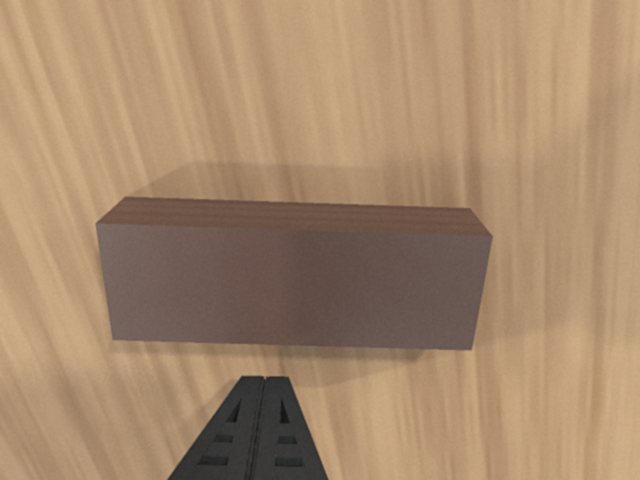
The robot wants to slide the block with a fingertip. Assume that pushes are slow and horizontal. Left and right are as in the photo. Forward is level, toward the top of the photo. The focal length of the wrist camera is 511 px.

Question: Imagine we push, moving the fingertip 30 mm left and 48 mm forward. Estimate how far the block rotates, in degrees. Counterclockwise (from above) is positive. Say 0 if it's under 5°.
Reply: -36
